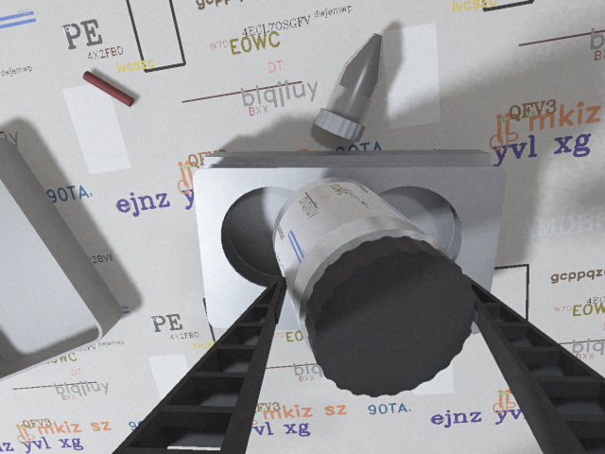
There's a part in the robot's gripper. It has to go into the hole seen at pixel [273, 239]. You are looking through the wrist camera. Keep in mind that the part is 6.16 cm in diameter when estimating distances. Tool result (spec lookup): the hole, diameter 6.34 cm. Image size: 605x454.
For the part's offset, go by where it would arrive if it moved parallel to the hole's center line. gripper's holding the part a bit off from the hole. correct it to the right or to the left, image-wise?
to the left

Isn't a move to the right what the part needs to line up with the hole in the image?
No

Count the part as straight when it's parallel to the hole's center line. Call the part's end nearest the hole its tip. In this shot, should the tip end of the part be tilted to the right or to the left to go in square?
It should be tilted to the right.

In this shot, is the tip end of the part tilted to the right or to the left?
It's tilted to the left.

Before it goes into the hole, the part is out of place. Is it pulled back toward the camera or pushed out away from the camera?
Pulled back

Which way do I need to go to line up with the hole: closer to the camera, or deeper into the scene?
Deeper into the scene.
